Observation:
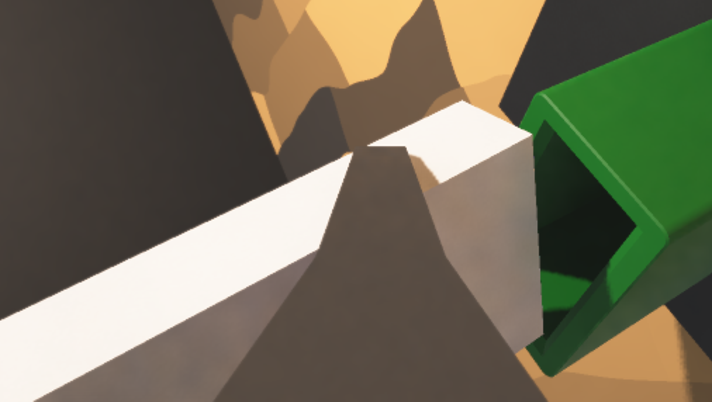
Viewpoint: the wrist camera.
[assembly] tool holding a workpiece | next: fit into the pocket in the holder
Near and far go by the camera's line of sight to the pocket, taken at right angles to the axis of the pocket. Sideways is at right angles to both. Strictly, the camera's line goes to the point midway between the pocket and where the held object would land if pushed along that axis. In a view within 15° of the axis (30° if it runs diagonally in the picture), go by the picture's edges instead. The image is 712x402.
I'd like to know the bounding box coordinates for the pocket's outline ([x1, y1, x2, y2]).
[478, 133, 630, 345]
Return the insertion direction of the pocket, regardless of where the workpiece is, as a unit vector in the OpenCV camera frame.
[0.84, -0.30, 0.46]
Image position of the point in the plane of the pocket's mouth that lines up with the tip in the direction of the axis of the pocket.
(534, 203)
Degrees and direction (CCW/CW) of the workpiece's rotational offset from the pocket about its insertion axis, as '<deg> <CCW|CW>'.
28 CCW
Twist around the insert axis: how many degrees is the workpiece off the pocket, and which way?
28°, counterclockwise
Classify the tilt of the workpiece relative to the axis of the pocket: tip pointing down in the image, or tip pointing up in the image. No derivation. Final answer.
up
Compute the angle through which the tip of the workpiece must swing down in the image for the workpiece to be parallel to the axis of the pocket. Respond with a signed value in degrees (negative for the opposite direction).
3
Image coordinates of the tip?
(506, 217)
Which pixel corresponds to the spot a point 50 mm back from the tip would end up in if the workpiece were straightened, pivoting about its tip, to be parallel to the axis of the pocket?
(274, 335)
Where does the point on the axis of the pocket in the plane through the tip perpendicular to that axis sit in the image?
(515, 262)
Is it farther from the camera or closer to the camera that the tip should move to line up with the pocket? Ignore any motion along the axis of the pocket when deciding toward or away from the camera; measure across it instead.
farther
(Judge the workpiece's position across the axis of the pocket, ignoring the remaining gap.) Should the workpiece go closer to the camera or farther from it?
Farther
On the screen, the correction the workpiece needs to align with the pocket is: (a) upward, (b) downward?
(b) downward
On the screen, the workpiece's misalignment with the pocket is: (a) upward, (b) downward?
(a) upward
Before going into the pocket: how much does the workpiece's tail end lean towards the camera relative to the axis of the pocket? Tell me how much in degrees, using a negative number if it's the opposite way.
0
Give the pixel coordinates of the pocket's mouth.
(543, 247)
